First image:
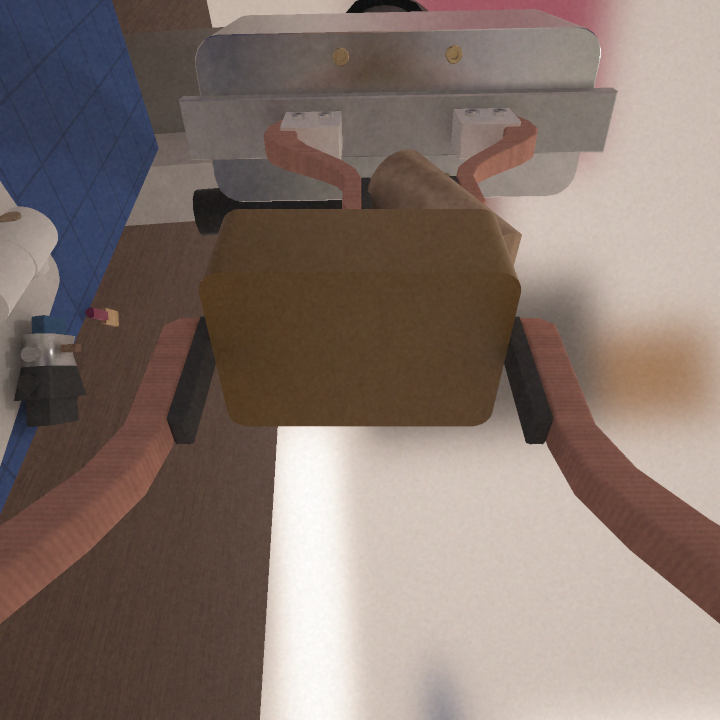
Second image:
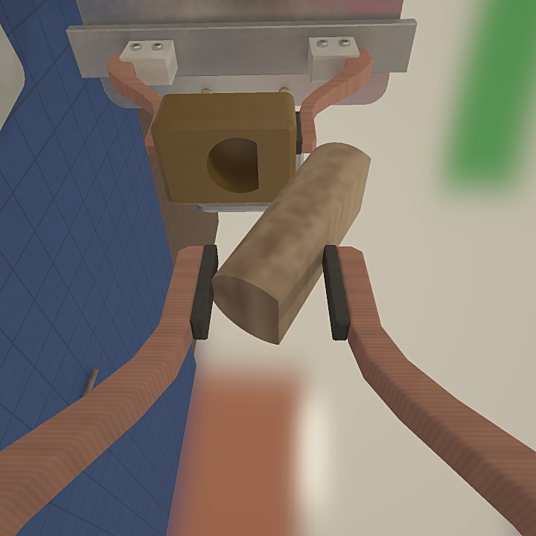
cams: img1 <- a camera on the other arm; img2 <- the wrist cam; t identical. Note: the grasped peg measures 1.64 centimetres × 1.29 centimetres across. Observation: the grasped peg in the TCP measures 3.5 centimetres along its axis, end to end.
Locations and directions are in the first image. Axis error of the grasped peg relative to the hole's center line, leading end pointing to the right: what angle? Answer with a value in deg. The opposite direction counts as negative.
27
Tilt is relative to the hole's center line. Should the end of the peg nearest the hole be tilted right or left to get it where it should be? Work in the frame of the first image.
left
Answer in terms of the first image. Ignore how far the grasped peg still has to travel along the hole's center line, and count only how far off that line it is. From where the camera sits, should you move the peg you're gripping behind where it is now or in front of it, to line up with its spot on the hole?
In front
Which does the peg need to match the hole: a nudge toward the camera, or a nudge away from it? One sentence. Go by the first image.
It needs a nudge toward the camera.
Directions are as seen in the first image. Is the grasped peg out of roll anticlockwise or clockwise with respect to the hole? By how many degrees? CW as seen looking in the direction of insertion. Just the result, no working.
1 deg clockwise
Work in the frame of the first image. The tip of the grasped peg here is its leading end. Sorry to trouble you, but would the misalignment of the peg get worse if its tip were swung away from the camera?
Yes
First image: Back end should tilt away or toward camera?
away
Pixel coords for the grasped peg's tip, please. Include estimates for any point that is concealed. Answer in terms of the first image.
[495, 270]
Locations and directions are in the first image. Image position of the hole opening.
[382, 287]
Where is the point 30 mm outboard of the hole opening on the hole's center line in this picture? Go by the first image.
[377, 192]
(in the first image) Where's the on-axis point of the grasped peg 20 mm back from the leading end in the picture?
[436, 217]
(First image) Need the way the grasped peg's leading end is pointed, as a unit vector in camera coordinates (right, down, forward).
[0.49, 0.65, -0.57]
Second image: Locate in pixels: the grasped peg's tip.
[343, 178]
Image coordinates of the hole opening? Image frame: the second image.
[239, 167]
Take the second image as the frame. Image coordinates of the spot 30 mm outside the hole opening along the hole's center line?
[231, 248]
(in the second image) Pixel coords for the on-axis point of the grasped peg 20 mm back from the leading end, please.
[296, 247]
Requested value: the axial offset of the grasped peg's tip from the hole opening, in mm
23.6
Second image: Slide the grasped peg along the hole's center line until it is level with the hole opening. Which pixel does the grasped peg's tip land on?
[331, 119]
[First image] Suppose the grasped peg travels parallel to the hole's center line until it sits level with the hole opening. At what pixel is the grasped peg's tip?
[521, 353]
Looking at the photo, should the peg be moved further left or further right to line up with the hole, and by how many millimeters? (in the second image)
Further left, 23.3 mm
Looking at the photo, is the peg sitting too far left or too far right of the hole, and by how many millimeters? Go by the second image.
Too far right, 23.3 mm
